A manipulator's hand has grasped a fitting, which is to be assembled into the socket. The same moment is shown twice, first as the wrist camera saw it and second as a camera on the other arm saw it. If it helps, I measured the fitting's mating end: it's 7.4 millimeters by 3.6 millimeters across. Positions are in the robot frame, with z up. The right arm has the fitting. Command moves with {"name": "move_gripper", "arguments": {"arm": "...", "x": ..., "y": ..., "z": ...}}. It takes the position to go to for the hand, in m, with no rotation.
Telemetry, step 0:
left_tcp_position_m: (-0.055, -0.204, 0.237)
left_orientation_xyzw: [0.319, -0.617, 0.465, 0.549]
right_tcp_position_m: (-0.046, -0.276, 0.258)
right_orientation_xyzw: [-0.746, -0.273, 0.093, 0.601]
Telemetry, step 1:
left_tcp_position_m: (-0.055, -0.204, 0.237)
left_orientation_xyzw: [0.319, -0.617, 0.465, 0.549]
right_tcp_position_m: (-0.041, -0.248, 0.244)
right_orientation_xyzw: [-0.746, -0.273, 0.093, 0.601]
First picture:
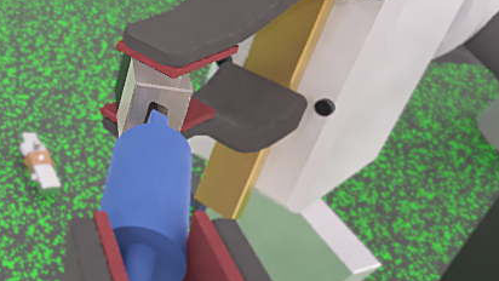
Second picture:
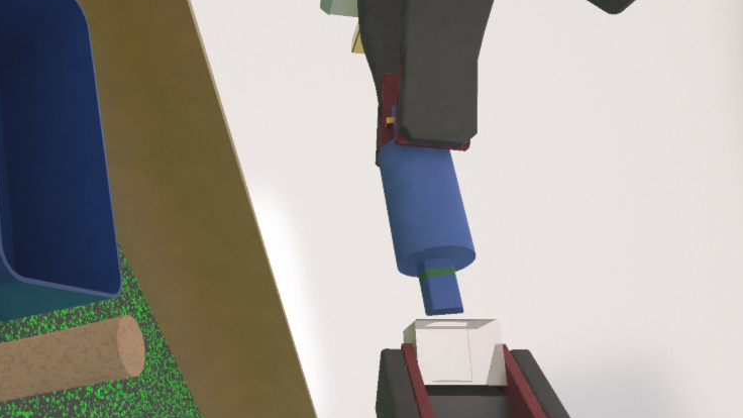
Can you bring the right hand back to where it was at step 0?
{"name": "move_gripper", "arguments": {"arm": "right", "x": -0.046, "y": -0.276, "z": 0.258}}
